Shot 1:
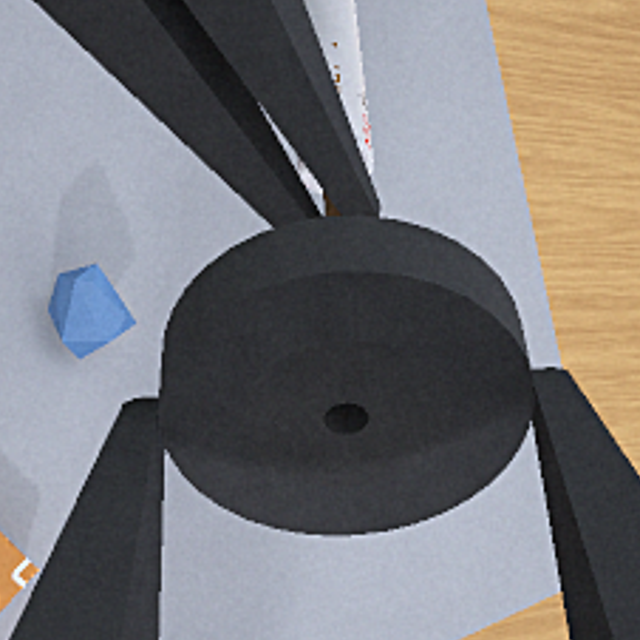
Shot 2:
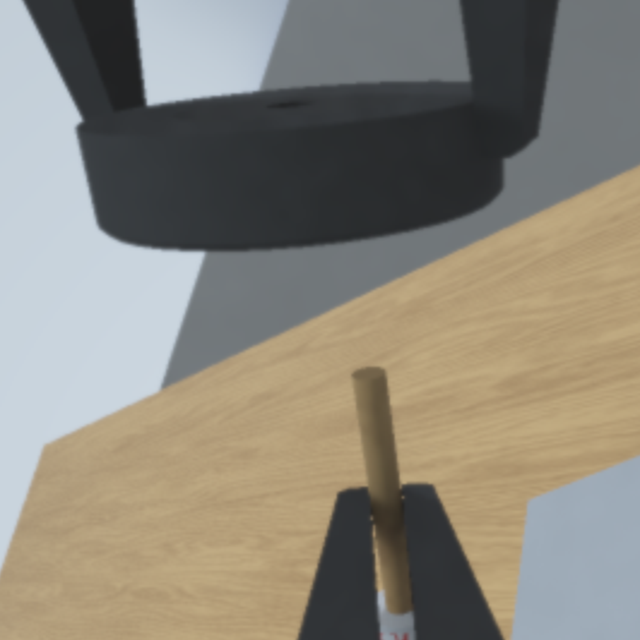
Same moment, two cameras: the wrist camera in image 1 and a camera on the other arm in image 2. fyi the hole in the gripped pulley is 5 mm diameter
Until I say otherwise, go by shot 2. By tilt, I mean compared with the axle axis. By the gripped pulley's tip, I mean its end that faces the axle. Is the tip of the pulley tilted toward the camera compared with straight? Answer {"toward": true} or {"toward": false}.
{"toward": true}

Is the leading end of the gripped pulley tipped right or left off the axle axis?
left

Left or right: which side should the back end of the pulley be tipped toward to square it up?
Left

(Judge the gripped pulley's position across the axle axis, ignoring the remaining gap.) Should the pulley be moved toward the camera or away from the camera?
away from the camera

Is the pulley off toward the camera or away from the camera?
toward the camera
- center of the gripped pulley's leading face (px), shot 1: (342, 358)
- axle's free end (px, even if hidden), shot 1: (346, 306)
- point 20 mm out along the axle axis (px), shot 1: (353, 406)
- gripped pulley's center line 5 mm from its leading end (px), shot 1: (344, 389)
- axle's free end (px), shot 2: (368, 373)
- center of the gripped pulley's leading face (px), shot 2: (303, 206)
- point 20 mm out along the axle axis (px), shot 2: (345, 205)
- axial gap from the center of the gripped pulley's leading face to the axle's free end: 22.5 mm
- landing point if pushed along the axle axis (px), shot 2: (335, 406)
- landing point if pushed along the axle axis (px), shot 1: (334, 245)
